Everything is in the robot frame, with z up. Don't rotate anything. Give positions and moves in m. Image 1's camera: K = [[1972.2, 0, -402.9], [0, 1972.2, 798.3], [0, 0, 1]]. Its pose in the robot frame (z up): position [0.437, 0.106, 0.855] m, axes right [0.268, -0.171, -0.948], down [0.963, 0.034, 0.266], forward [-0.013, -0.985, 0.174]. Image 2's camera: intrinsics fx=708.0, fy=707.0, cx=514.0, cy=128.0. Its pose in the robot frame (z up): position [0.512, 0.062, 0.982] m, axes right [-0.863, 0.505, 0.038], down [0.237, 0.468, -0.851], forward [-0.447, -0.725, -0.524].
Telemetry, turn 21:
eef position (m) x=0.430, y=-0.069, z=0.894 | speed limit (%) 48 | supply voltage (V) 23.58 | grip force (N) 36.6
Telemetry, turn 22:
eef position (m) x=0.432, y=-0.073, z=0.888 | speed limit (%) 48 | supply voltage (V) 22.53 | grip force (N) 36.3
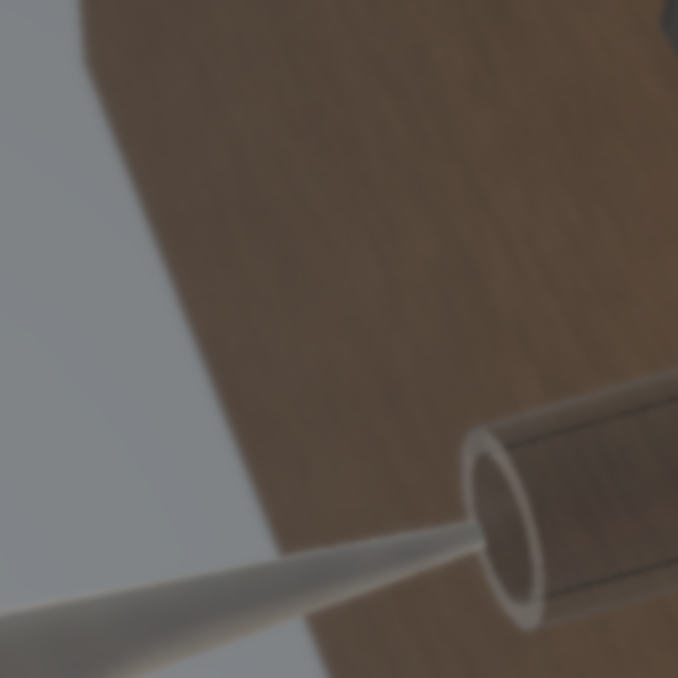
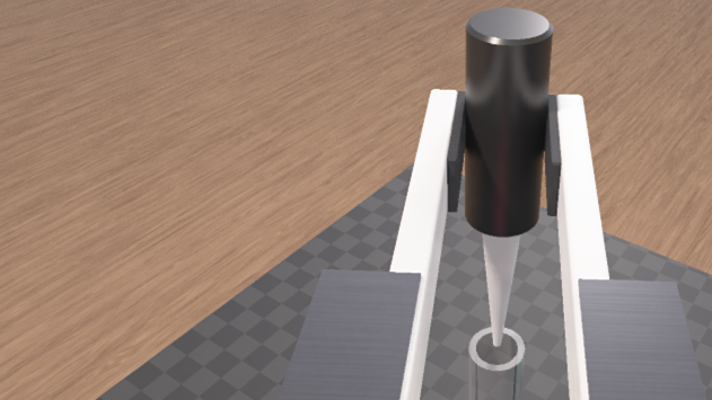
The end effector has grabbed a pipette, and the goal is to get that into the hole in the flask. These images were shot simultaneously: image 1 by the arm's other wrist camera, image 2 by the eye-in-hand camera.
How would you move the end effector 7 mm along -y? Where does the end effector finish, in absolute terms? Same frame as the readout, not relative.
x=0.432, y=-0.080, z=0.888
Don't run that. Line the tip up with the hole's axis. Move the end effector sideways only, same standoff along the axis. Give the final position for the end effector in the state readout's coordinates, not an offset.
x=0.432, y=-0.073, z=0.888
